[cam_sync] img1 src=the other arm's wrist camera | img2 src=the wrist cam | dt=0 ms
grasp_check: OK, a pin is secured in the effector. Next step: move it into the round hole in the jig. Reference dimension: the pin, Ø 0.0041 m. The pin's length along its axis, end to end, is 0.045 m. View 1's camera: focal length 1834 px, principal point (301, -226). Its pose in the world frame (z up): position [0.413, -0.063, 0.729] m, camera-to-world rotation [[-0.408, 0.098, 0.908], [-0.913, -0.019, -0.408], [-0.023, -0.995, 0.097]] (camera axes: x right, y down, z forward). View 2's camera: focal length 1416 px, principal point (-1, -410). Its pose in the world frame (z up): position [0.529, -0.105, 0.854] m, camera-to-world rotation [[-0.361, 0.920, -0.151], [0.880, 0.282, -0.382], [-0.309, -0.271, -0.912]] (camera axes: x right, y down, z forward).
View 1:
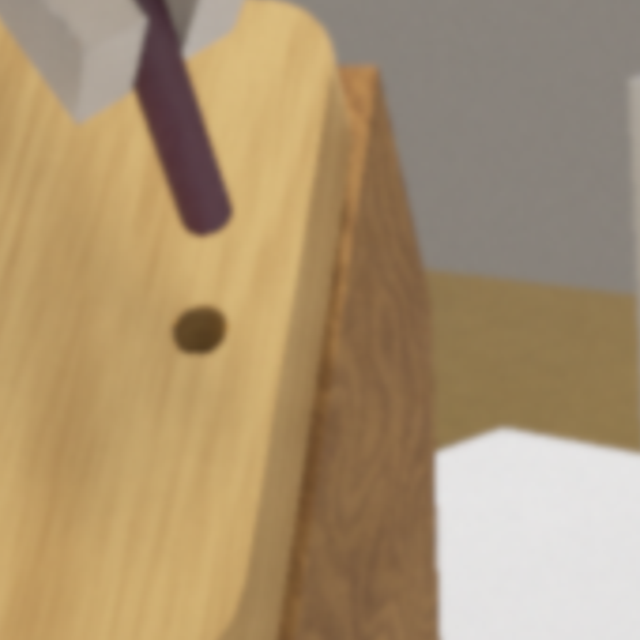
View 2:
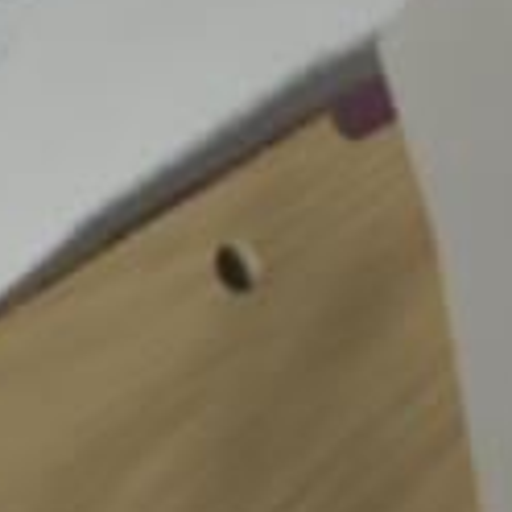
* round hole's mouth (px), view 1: (199, 330)
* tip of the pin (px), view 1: (206, 213)
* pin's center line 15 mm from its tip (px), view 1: (161, 81)
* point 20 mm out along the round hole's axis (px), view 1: (145, 183)
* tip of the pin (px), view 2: (350, 119)
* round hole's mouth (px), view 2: (237, 267)
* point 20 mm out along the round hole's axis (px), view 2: (343, 212)
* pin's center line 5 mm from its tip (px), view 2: (380, 101)
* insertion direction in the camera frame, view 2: [-0.37, 0.59, 0.72]
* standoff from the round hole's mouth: 2.24 cm
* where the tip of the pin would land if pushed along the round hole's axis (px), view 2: (234, 188)
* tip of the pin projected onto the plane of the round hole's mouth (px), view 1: (263, 380)

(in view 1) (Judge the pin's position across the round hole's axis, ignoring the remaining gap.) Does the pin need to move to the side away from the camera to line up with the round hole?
Yes

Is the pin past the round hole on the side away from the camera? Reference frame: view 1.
No

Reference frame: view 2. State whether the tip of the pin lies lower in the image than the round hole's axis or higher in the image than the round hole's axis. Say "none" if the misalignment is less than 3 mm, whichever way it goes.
higher

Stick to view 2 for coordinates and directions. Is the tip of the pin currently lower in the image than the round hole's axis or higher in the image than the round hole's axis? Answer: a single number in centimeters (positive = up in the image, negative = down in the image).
0.66
